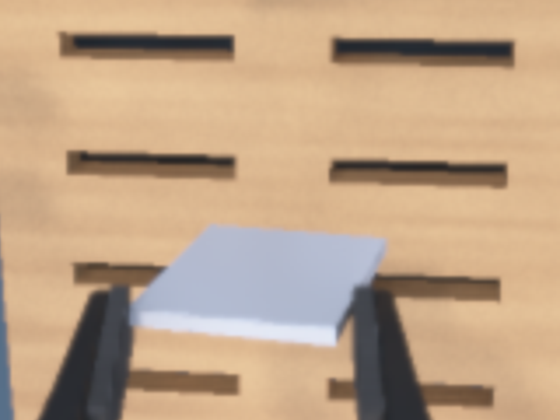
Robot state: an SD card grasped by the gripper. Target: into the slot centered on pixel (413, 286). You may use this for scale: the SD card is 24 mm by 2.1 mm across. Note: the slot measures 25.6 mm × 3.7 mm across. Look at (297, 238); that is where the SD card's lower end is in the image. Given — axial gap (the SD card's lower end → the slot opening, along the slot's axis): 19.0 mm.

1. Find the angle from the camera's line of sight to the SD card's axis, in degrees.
23 degrees
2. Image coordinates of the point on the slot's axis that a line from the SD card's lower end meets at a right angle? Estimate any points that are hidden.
(410, 335)
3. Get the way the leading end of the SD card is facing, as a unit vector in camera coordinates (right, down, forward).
[0.25, -0.33, 0.91]
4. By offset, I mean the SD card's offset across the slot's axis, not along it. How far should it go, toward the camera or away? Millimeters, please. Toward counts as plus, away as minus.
-11 mm
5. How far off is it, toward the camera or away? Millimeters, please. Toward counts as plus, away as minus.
+11 mm
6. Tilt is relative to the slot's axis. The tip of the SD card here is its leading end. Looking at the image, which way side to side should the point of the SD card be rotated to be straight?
Left
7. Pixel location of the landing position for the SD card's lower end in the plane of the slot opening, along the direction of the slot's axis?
(311, 197)
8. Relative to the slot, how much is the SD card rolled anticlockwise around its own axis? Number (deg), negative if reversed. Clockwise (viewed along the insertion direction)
0
